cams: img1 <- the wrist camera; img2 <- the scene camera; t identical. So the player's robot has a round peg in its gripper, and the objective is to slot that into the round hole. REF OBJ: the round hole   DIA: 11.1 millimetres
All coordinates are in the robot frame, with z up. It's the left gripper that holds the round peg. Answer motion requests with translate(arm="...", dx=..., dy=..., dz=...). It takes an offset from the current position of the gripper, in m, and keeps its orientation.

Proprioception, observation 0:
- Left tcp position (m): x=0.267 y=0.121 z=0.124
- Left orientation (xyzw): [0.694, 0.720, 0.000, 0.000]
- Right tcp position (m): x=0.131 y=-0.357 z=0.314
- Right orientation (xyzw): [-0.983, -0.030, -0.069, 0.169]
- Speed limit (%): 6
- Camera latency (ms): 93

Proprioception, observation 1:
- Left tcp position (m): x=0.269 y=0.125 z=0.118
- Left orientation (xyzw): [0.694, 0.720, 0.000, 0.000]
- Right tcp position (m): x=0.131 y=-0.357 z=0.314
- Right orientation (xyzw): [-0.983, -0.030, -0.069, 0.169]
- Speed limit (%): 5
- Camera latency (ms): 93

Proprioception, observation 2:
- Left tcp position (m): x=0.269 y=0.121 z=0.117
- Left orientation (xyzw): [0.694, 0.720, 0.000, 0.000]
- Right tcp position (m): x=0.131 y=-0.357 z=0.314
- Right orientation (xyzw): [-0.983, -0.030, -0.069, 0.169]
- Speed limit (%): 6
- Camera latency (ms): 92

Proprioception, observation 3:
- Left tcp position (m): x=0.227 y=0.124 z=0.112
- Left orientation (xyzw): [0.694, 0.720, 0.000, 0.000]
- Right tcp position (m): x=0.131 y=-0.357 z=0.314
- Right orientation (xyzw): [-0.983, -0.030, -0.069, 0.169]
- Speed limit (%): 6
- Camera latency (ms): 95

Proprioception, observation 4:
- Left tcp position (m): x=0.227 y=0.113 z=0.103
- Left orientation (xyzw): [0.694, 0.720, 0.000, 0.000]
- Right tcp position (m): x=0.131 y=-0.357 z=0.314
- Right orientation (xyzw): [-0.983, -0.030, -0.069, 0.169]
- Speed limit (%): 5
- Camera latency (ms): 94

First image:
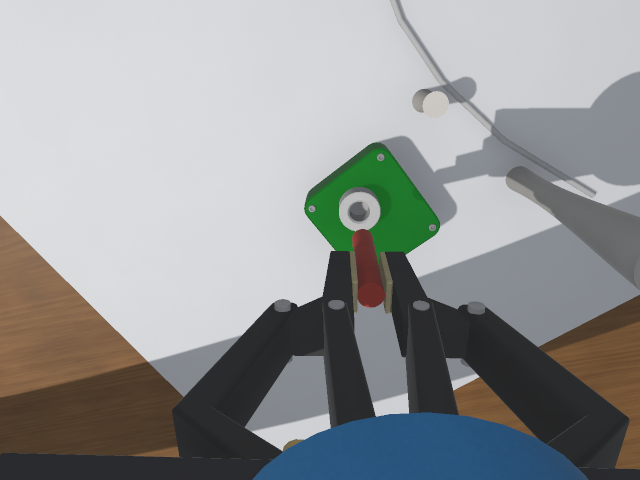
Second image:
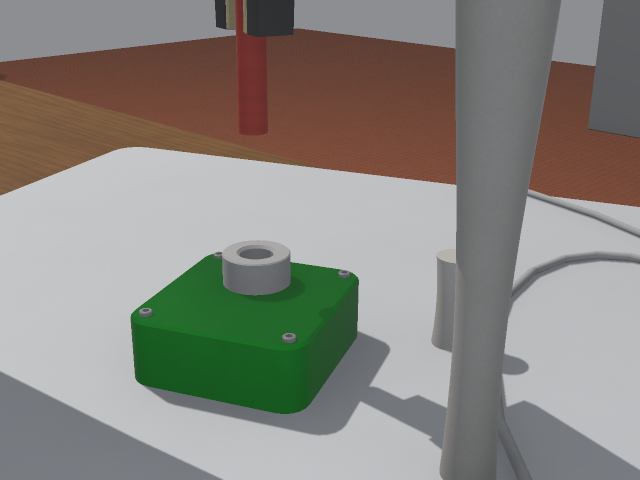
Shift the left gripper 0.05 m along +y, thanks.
translate(arm="left", dx=0.000, dy=0.050, dz=0.000)
